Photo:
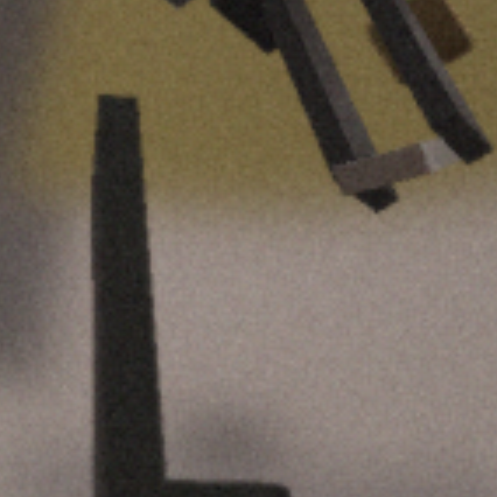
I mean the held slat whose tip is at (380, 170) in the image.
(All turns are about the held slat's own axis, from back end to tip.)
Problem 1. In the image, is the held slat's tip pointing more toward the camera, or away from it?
Toward

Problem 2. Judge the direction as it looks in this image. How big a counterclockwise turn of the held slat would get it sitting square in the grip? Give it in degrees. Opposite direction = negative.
13

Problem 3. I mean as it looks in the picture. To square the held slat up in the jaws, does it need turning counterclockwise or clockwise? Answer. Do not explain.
Counterclockwise
